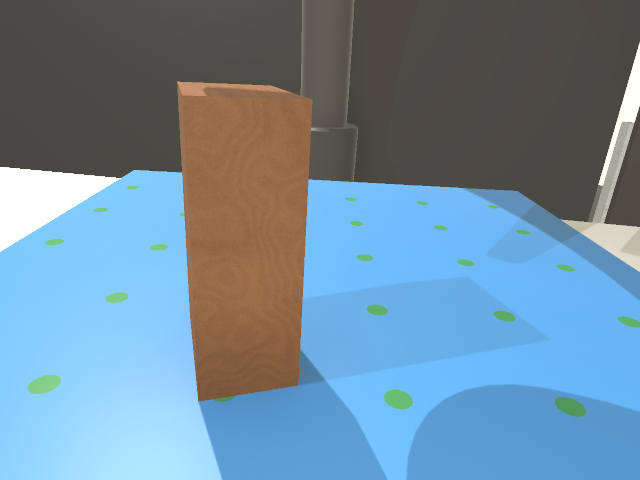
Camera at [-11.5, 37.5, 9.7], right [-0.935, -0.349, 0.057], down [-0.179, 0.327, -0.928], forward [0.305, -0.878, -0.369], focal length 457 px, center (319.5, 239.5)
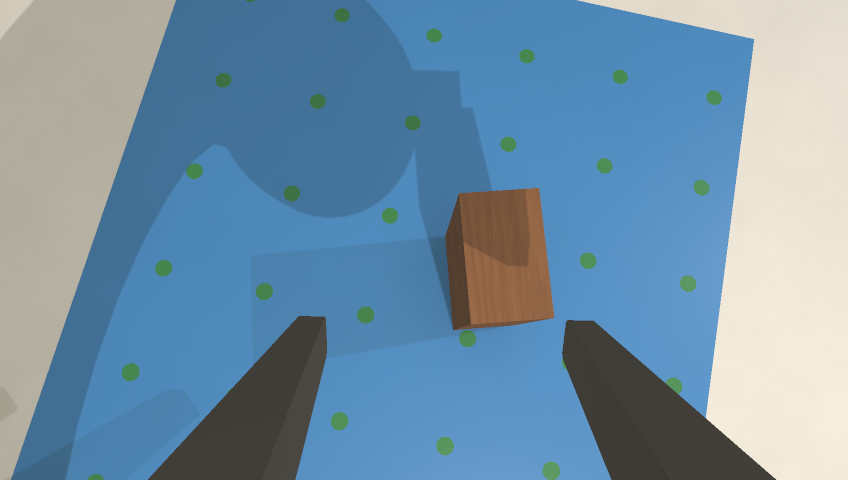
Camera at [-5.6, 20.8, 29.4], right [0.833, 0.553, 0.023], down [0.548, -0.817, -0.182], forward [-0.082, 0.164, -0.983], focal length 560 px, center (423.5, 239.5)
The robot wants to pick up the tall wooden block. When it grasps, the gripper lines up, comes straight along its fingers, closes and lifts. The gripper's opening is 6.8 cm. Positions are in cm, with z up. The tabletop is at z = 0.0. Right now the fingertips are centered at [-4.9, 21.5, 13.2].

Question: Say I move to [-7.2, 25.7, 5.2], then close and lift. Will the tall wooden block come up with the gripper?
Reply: No.

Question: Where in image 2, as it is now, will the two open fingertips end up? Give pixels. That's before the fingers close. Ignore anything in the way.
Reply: [365, 228] and [519, 231]

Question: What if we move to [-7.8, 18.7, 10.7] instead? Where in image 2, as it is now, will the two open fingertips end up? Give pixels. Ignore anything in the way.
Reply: [213, 358] and [422, 361]

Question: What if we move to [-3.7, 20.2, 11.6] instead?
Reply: [339, 393] and [560, 395]
